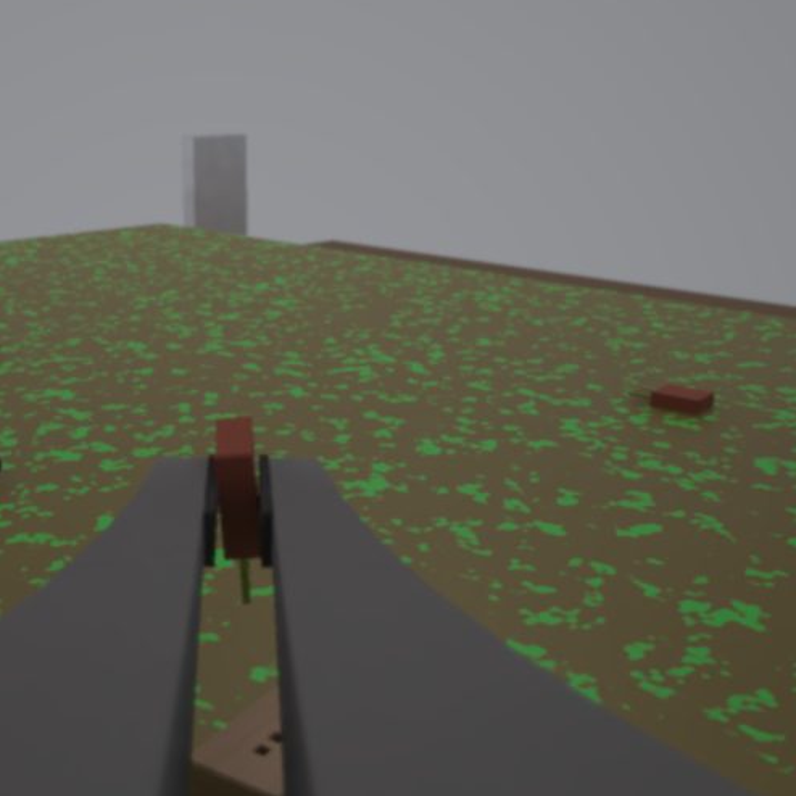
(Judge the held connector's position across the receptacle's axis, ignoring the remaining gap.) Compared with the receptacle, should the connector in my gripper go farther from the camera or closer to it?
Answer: It should go closer to the camera.
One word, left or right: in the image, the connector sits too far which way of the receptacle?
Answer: left
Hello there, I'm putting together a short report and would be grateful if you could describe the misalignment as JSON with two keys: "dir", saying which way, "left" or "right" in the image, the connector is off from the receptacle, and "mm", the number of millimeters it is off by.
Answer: {"dir": "left", "mm": 4}
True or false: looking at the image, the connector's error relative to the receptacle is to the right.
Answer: False
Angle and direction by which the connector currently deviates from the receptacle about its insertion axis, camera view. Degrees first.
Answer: 35° counterclockwise
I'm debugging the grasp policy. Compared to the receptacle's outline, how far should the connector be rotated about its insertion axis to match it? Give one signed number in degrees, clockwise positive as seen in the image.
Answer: 35°
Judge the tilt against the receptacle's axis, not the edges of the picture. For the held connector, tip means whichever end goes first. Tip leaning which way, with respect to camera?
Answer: Away from the camera.
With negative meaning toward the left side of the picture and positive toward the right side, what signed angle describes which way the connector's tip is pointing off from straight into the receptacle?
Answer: +4°
